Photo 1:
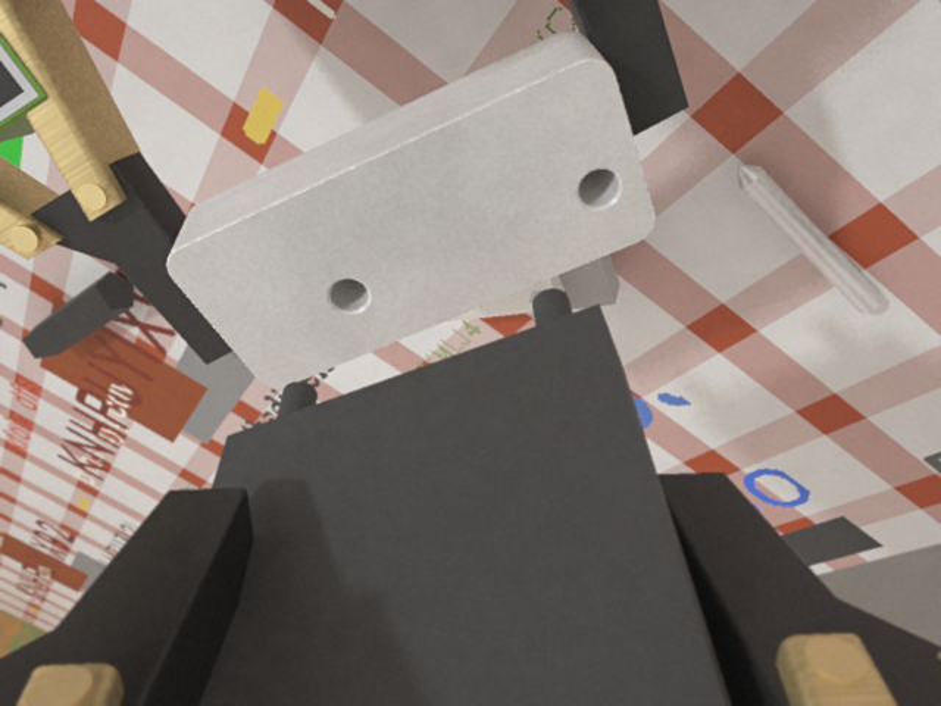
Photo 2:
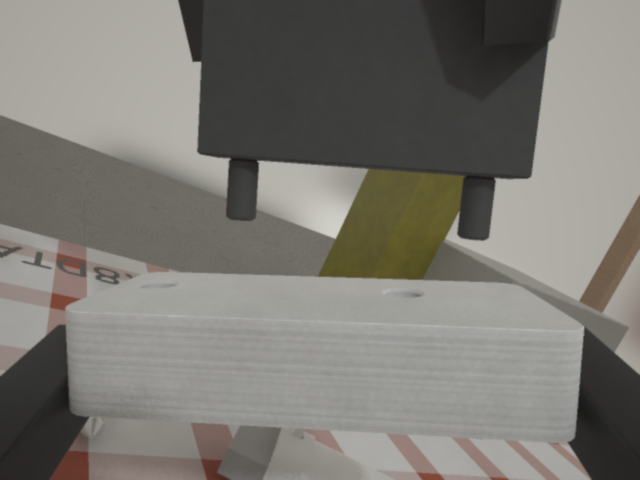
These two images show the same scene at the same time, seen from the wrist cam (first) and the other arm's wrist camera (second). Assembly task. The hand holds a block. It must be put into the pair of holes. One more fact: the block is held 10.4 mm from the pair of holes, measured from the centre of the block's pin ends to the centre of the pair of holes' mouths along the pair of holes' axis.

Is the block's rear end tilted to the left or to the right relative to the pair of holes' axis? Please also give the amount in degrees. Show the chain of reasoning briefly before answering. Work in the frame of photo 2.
Leading end at (354, 229)
30 mm back along its center line: (368, 70)
If it were straight, that would be at (358, 70)
The difference has a component of 9.3 px to the right
At about 5.33 px/mm, that's 9.3 / 5.33 = 1.7 mm
Its rear end leans asin(1.7 / 30) = 3° that way, so its leading end points to the left
Final answer: right, 3 degrees
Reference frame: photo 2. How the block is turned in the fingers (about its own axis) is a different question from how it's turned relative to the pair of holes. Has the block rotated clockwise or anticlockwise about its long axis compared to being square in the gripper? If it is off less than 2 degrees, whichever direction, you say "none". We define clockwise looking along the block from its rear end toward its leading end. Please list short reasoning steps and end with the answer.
Across its leading end, its midline runs from (226, 218) to (487, 240)
Square in the fingers, that would run from (248, 216) to (490, 245)
So it's rolled about 23° anticlockwise
Final answer: anticlockwise
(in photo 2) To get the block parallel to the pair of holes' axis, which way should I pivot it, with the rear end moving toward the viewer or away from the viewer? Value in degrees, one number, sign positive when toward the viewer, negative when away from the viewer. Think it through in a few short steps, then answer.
If it were straight, the block would be seen about 85° from end-on
It's seen about 85° from end-on
Its rear end leans 85 - 85 = 0°
Final answer: 0
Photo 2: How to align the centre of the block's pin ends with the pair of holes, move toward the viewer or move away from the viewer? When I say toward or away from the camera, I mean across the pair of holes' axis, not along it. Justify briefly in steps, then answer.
Photo 2: leading end at (354, 229), pair of holes at (278, 288)
Photo 1: leading end at (420, 348), pair of holes at (469, 245)
Let g be the gap along the axis, d the offset away from photo 2's camera, and s the offset to the right in photo 2
s ≈ 14.2 mm
In photo 2 it looks 11.5 mm out along the axis: 0.98 g + 0.21 d - 0.02 s = 11.5
In photo 1 it looks 14.9 mm out along the axis: 0.5 g + 0.82 d + 0.27 s = 14.9
Solving: g = 10.5 mm, d = 7.1 mm
Final answer: toward
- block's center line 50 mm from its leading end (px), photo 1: (414, 636)
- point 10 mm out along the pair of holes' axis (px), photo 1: (476, 277)
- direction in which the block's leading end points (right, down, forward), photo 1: [-0.04, -0.64, 0.77]
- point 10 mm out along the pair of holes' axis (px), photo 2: (278, 233)
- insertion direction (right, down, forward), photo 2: [-0.02, 0.99, 0.11]
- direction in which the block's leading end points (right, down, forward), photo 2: [-0.08, 0.99, 0.12]
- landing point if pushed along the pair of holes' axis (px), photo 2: (353, 281)
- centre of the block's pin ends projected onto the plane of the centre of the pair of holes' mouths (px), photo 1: (417, 312)
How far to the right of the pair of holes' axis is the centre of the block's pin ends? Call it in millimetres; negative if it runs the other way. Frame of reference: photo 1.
-10.2
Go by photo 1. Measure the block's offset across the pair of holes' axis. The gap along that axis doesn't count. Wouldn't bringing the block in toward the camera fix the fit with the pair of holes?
Yes
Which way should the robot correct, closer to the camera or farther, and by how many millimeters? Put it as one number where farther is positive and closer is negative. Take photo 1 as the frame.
-12.1 mm
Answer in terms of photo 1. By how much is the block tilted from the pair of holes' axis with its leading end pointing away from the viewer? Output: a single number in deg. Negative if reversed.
-1
